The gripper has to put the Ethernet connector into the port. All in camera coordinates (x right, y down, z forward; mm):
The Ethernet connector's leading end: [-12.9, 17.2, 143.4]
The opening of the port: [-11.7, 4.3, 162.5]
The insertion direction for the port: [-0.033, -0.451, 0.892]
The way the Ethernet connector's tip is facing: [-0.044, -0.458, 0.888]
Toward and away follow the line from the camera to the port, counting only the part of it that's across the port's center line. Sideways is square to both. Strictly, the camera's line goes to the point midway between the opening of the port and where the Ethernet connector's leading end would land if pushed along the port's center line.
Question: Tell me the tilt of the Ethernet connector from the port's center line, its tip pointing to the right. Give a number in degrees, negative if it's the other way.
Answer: -1
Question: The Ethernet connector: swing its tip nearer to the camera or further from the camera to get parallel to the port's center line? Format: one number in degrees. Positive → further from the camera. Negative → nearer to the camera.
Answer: 0
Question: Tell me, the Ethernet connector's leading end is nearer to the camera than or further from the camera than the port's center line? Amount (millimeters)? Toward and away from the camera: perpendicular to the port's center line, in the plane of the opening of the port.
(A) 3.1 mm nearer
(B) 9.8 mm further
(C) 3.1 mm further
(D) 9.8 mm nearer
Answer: C
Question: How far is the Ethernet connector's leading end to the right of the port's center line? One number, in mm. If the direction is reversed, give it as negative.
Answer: -1.8
